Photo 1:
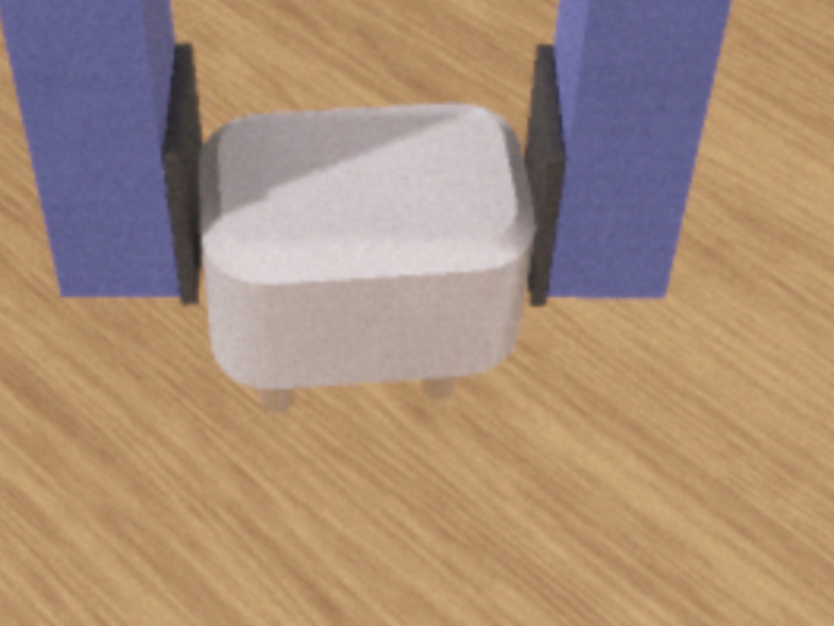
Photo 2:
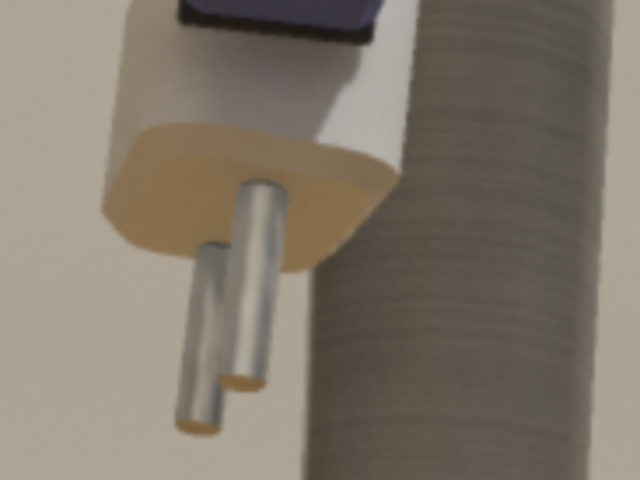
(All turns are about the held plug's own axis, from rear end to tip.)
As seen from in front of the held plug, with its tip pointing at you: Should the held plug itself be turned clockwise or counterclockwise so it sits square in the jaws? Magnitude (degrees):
counterclockwise, 6 deg

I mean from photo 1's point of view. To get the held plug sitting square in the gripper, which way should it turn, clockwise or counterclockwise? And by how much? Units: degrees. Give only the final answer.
clockwise, 6 deg
